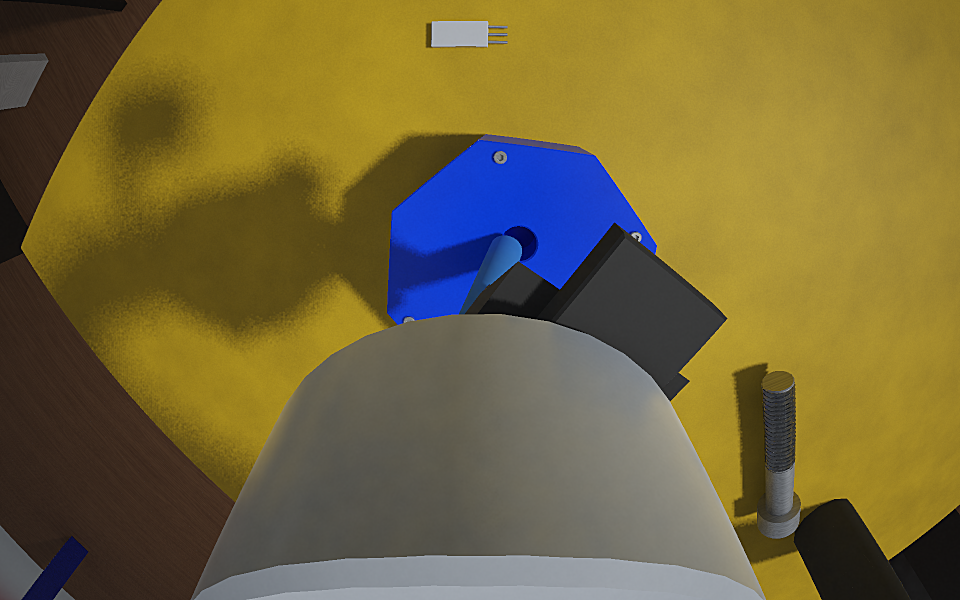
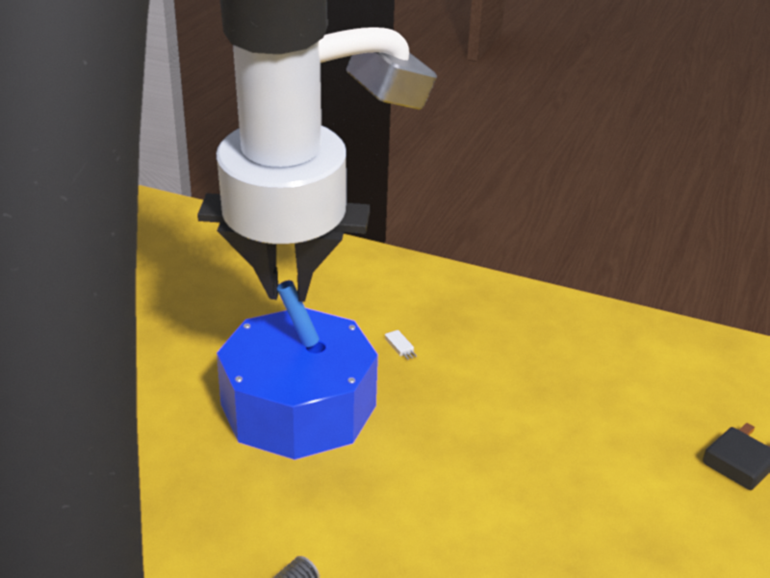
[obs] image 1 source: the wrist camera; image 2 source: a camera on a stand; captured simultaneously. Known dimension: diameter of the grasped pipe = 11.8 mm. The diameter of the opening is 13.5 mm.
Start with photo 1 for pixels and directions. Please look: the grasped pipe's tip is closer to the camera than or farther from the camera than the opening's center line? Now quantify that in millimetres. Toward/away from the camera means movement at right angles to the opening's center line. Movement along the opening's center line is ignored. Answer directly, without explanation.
1.3 mm farther
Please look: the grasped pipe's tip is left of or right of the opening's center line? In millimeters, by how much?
4.5 mm left
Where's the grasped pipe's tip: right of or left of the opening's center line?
left
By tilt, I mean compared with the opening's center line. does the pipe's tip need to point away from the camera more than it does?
yes
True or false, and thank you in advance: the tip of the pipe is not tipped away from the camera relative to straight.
True
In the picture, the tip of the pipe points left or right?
right
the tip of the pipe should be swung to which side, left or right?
left
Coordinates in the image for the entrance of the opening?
(518, 244)
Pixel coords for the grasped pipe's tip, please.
(506, 249)
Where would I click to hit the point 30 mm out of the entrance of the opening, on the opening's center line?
(519, 270)
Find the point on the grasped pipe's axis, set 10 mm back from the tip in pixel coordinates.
(500, 264)
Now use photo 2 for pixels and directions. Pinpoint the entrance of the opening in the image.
(315, 346)
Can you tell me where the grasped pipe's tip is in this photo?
(310, 341)
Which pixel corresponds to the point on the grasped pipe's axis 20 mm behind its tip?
(300, 318)
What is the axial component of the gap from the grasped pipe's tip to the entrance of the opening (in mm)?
2.2
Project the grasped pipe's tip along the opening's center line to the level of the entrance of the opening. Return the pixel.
(311, 343)
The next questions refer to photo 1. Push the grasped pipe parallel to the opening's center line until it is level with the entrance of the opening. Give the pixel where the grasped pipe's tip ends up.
(506, 247)
